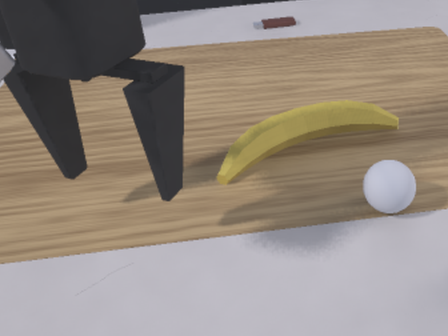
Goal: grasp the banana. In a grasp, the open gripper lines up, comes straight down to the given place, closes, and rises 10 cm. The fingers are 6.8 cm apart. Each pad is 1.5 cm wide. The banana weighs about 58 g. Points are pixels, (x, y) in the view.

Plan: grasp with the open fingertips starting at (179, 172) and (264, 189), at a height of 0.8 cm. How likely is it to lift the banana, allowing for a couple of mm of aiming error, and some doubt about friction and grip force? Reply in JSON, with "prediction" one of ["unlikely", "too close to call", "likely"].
{"prediction": "unlikely"}
